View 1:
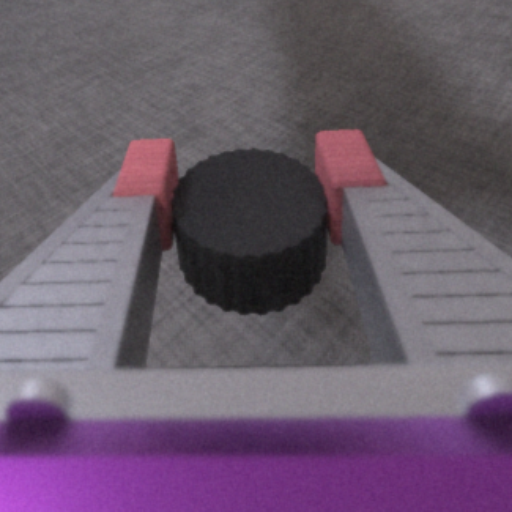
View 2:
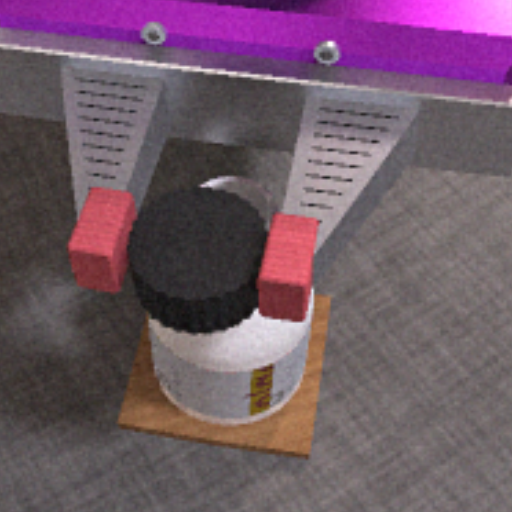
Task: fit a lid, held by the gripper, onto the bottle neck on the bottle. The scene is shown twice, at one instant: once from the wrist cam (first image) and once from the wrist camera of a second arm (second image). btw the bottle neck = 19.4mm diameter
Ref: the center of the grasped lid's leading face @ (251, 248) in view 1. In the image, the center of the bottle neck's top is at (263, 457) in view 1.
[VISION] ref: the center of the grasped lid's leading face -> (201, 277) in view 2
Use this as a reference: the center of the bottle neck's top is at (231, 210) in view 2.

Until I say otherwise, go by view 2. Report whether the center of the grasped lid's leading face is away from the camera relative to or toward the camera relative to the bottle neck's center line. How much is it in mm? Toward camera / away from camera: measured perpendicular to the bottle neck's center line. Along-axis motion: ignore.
toward, 24.0 mm
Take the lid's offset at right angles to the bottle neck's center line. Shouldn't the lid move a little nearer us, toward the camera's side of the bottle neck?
No
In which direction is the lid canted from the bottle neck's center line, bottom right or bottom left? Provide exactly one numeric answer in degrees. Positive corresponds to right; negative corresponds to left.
3
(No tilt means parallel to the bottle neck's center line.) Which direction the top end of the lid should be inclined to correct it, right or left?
It should be inclined to the right.
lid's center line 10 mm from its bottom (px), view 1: (248, 201)
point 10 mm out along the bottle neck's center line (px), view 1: (256, 409)
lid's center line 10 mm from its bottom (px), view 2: (198, 245)
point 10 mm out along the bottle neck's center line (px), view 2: (232, 179)
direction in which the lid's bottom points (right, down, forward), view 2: [0.02, 0.76, 0.65]
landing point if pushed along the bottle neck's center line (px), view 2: (202, 306)
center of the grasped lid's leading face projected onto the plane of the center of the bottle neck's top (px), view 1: (256, 289)
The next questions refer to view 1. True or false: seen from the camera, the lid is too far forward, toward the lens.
False
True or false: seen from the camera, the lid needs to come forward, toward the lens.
True
